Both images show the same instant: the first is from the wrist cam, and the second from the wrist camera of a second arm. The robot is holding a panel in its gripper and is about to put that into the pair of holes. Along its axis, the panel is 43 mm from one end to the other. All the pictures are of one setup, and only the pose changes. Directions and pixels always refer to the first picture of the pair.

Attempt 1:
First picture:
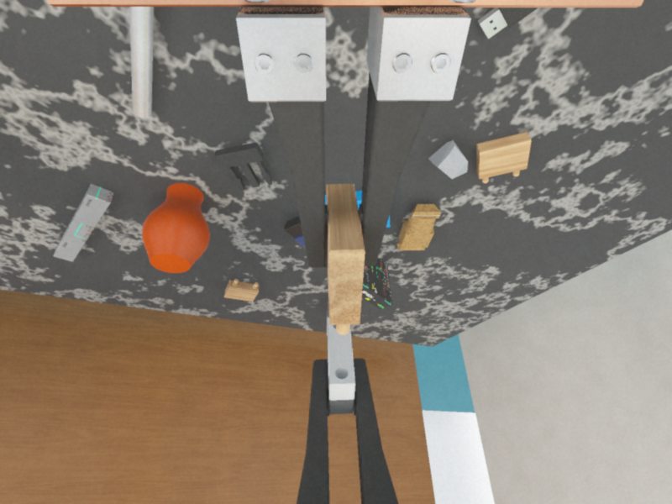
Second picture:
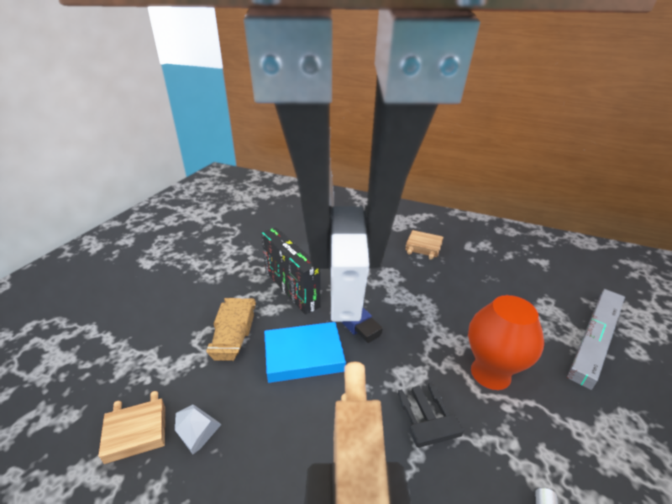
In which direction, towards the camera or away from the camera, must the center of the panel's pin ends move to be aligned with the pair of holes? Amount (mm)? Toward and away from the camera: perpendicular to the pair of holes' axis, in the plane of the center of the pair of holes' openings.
0.0 mm

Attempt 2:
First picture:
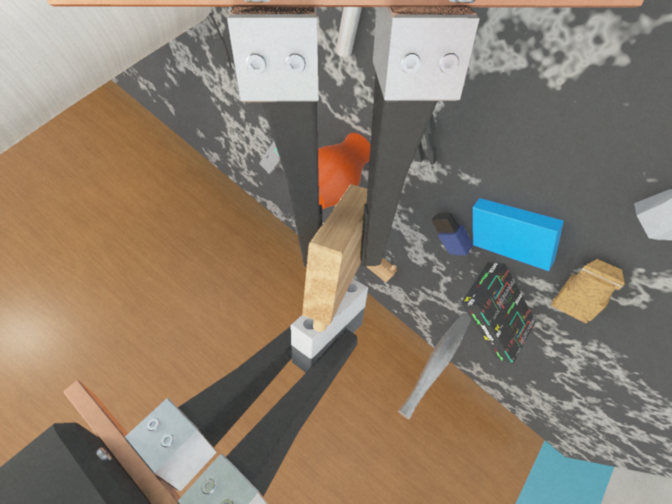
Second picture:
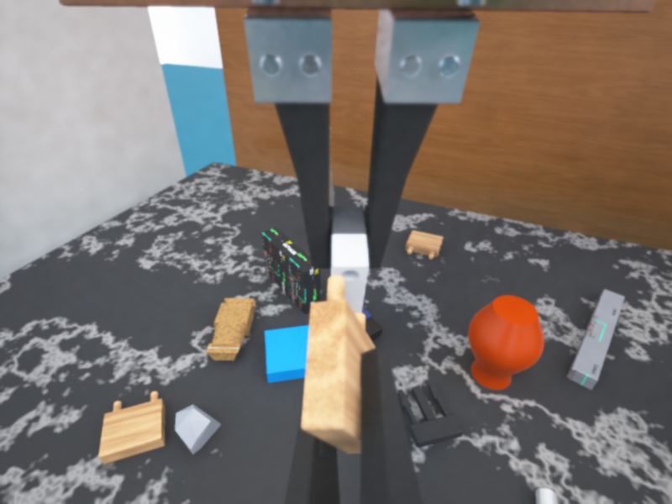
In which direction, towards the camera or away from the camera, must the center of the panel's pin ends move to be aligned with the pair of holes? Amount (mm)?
0.1 mm towards
